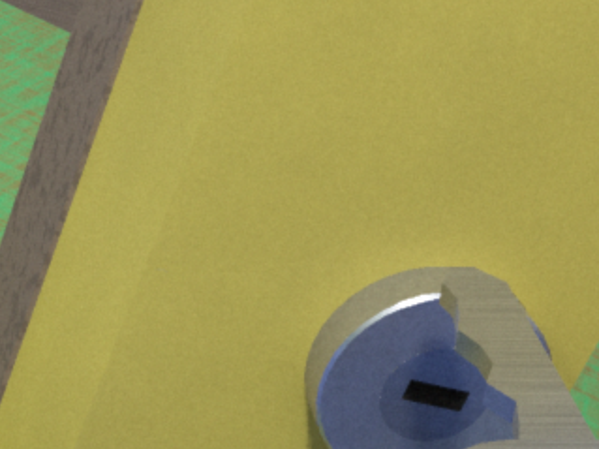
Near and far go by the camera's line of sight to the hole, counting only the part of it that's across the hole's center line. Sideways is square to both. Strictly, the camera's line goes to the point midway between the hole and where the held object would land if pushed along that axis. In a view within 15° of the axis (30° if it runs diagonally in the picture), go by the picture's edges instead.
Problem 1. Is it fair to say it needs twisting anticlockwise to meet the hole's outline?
No
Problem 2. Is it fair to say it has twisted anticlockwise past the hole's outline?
Yes
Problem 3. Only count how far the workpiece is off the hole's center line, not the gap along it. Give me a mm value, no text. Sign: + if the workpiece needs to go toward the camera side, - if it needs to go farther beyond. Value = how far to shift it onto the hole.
-20.1
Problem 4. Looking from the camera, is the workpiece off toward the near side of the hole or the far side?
Near side
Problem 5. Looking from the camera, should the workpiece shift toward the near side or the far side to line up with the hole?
Far side
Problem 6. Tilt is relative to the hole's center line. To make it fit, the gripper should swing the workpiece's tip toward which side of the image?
Left
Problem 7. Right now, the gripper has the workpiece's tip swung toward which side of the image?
Right
